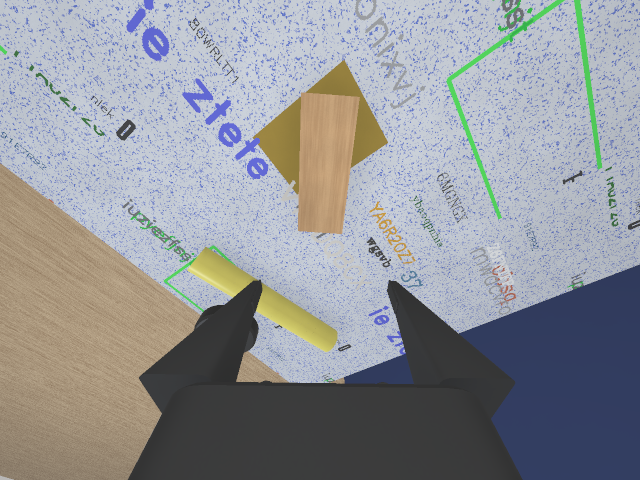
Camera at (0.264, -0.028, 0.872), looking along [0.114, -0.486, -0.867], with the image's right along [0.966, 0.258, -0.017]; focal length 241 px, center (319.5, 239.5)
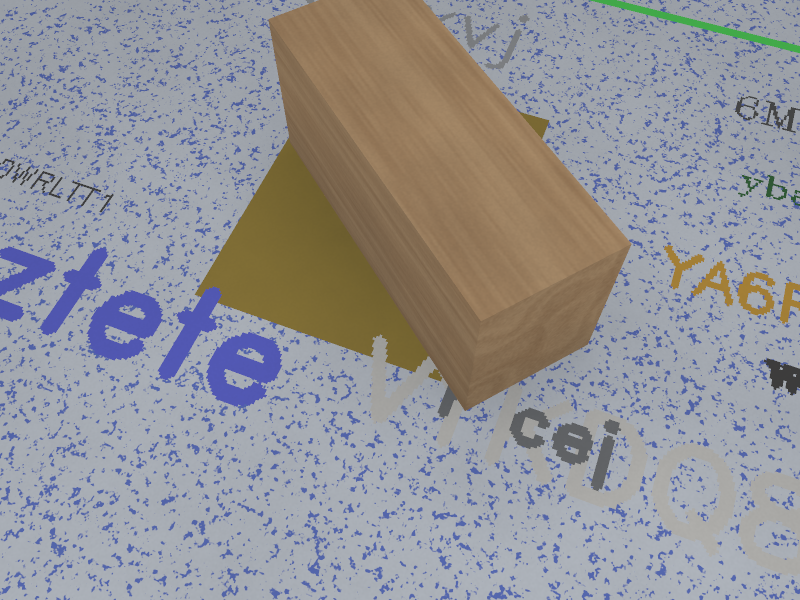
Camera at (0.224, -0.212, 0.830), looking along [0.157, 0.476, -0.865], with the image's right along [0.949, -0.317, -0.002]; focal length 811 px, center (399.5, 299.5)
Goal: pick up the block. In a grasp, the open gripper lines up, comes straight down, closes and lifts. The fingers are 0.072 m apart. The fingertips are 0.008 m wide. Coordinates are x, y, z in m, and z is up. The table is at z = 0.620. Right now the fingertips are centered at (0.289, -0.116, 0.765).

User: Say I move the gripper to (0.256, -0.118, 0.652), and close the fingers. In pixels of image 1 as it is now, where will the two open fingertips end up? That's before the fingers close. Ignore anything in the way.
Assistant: (254, 202) and (328, 202)

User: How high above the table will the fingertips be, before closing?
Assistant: 0.032 m

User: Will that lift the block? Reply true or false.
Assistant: false

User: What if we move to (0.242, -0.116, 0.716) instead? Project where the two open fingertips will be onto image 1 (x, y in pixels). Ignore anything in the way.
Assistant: (214, 226) and (312, 226)

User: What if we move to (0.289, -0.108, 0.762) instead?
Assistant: (265, 271) and (391, 271)

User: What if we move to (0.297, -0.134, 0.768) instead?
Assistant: (270, 312) and (389, 313)

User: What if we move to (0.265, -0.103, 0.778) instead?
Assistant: (211, 271) and (358, 272)

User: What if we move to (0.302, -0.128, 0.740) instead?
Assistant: (286, 278) and (390, 278)

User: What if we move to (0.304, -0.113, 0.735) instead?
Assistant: (295, 258) and (400, 258)

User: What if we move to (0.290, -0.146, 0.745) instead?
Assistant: (264, 297) and (366, 298)

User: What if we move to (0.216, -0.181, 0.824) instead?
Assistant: (55, 441) and (210, 444)
